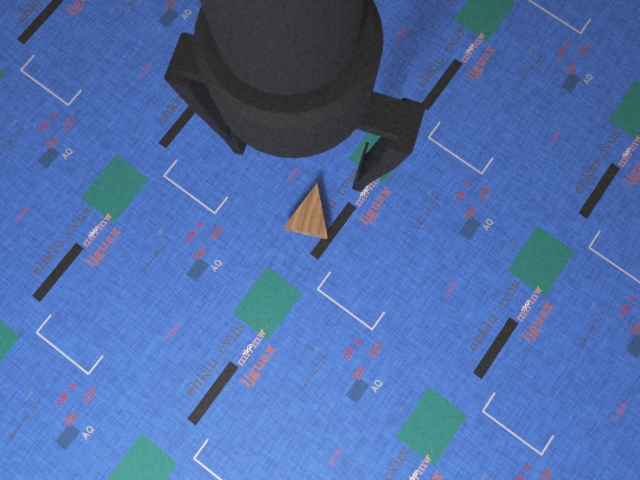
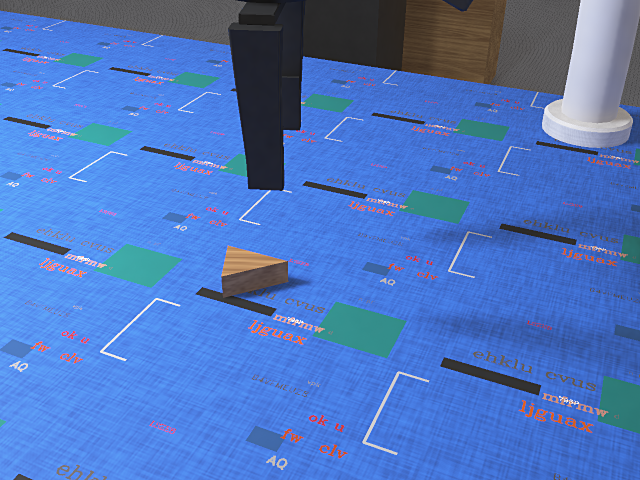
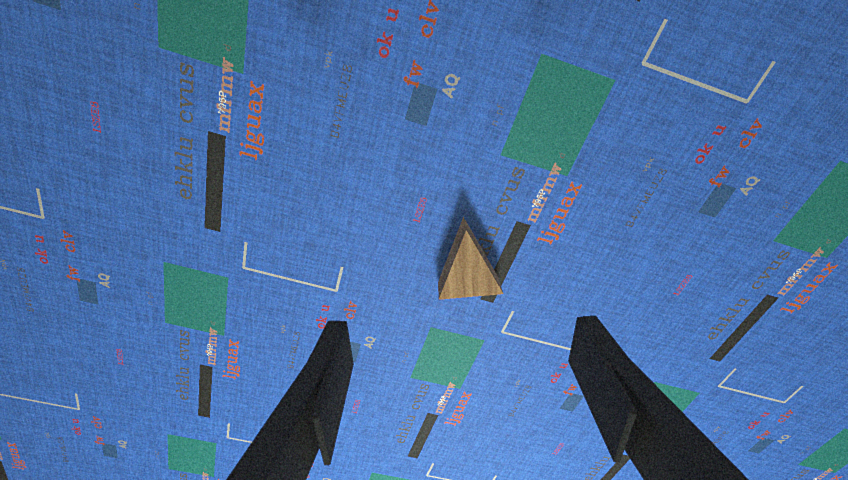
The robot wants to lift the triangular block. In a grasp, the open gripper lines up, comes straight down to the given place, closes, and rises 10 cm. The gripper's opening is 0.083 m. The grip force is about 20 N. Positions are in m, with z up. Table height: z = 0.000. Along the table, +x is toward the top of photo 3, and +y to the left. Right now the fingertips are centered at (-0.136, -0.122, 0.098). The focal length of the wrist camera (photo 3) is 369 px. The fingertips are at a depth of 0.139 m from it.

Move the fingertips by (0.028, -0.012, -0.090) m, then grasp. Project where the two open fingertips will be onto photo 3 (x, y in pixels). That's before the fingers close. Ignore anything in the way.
(397, 191) and (546, 187)

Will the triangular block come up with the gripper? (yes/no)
no

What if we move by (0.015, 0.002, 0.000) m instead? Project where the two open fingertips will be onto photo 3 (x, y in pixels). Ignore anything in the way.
(342, 310) and (575, 305)

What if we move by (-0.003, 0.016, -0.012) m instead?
(318, 327) and (521, 324)
